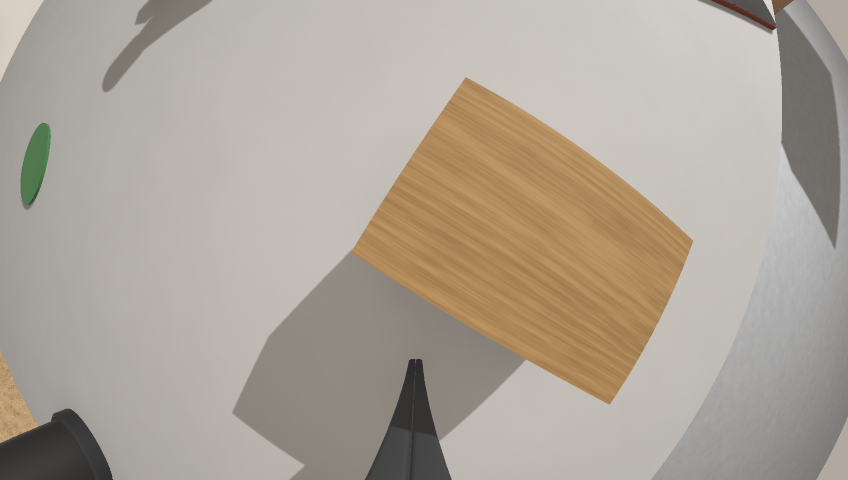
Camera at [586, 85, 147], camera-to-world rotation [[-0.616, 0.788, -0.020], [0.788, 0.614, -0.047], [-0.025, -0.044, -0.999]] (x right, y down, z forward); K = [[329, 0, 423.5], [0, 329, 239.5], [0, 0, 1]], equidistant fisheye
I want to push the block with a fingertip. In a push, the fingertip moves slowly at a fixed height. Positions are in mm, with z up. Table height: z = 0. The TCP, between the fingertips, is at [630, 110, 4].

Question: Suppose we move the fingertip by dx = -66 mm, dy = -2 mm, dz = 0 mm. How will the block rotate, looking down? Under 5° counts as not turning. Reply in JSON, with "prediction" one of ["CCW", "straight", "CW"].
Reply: {"prediction": "straight"}

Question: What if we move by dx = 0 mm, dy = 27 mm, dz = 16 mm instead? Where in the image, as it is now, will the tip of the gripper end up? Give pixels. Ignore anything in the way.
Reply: [465, 412]
